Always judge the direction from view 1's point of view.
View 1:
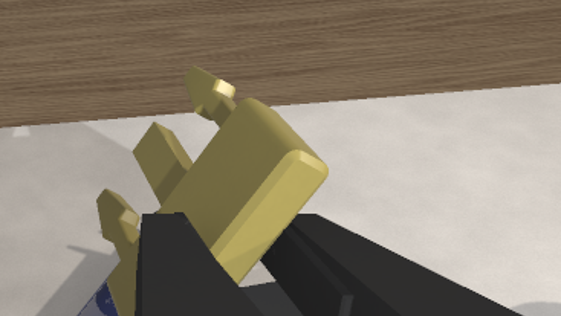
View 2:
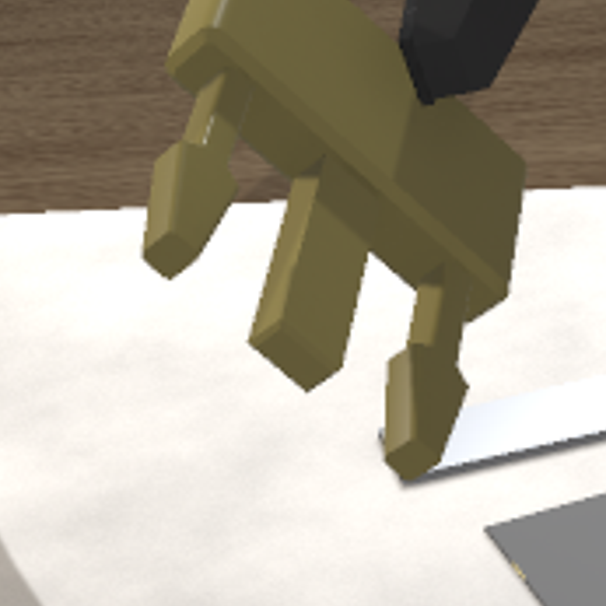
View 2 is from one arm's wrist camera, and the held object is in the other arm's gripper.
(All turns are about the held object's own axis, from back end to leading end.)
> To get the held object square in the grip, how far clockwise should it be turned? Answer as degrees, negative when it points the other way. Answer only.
-29
